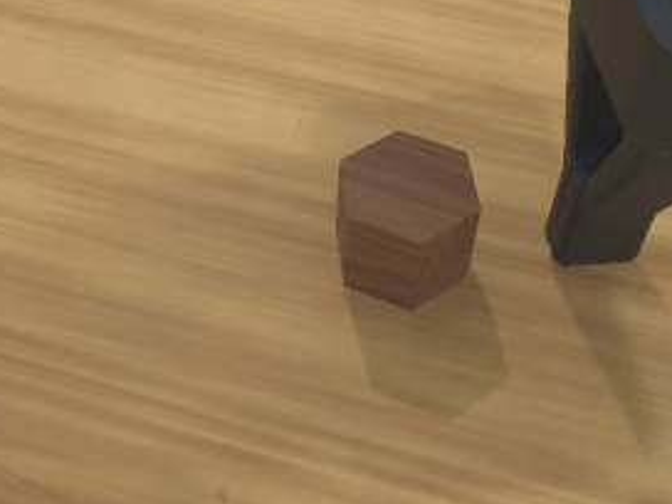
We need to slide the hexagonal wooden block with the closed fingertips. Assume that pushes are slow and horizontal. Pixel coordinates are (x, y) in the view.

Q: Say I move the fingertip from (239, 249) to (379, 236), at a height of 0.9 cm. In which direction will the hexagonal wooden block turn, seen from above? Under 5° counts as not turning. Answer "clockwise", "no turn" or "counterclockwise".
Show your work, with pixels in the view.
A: In the view, it goes mostly right.
The center of mass is at (404, 220). Projected to the push's height, it's at (402, 233).
The push's line passes through the center of mass.
Pushing right, through the center of mass, slides it with almost no turn.
Answer: no turn
